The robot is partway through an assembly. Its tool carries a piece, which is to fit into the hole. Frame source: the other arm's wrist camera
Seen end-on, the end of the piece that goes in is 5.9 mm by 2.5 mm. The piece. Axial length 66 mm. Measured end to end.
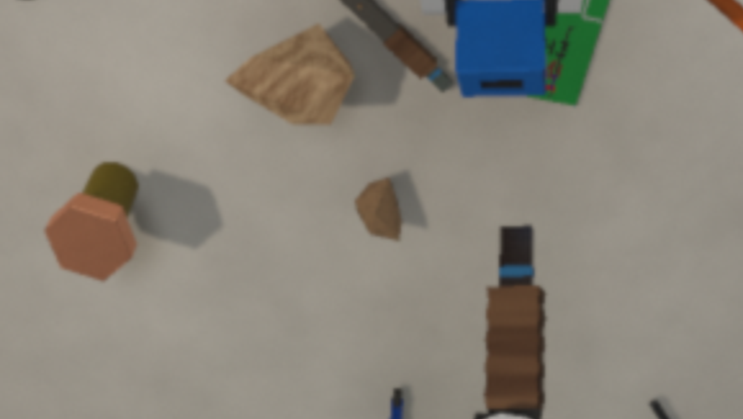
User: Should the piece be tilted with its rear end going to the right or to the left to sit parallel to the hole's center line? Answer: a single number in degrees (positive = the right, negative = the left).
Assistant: 1
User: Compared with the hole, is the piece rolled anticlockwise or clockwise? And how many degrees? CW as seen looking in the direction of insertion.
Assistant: Unclear from this view: somewhere between 2° anticlockwise and 39° anticlockwise. I'd look again from closer, or from another side.
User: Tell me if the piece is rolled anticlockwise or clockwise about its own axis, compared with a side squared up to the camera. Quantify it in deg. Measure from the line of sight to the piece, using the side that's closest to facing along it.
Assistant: Hard to tell from this view: somewhere between 2° clockwise and 35° anticlockwise. A closer look or another angle would help.
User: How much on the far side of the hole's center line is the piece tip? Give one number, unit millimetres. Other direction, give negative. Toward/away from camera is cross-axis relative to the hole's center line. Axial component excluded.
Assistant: 33.0
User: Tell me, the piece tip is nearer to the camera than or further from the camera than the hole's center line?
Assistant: further
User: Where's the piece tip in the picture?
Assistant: (517,227)
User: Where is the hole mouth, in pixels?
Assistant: (501,84)
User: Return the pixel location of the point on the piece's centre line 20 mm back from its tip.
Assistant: (515,336)
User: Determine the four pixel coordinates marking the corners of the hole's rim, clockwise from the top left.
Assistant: (479,80), (523,79), (523,88), (481,89)
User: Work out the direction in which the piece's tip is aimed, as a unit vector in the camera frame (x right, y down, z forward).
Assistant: [0.02, -0.91, 0.43]
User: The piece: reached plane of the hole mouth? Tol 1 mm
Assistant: no
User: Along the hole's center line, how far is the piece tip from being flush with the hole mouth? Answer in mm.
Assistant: 13.9 mm
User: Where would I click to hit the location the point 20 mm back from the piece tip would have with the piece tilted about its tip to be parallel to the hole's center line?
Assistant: (517,335)
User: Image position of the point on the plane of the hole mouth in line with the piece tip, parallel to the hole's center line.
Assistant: (517,155)
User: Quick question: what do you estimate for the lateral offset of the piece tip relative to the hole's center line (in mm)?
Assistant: 33.1
